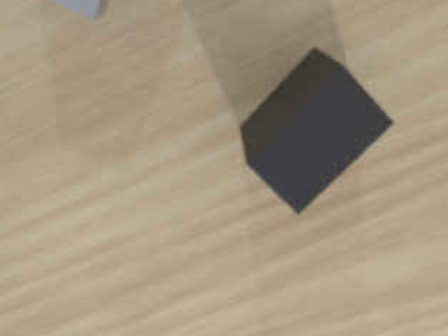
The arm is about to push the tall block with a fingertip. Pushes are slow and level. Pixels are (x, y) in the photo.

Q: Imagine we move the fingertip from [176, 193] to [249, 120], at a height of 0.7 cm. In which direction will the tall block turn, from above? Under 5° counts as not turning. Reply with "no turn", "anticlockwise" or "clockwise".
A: clockwise
